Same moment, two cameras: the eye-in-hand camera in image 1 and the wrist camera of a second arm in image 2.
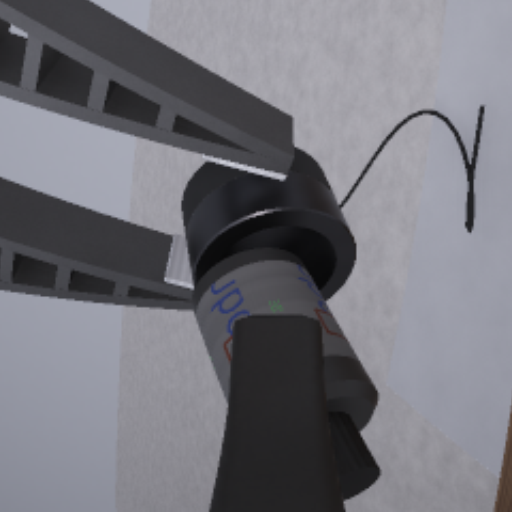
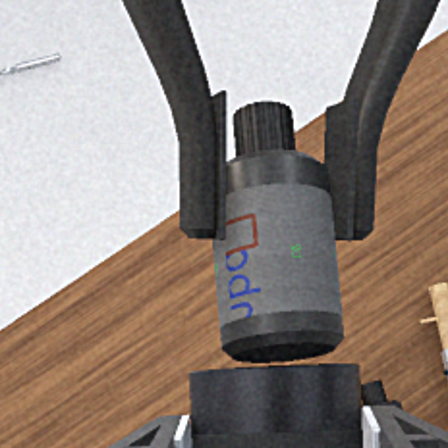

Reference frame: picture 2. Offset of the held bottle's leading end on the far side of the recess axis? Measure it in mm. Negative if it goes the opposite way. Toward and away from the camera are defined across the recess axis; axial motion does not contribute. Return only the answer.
-6.6
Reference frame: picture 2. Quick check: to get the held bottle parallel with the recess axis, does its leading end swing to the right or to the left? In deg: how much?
Left, 3 deg
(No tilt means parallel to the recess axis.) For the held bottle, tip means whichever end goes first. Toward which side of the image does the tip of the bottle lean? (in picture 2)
Right
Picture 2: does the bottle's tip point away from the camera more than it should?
no
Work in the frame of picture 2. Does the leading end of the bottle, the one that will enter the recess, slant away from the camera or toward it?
toward
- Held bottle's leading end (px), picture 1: (247,285)
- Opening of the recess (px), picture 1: (276,271)
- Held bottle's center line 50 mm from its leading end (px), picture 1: (345,485)
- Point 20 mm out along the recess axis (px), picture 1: (298,342)
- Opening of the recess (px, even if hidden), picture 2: (273,368)
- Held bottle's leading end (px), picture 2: (283,353)
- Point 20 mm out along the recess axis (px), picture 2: (269,273)
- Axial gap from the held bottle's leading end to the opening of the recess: 2.7 mm
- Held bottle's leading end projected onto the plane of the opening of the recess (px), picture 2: (284,366)
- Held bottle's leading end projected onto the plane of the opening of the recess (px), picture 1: (244,275)
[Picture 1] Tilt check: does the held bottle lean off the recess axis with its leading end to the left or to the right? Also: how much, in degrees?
Left, 8 deg
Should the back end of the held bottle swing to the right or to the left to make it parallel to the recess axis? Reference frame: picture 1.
Left
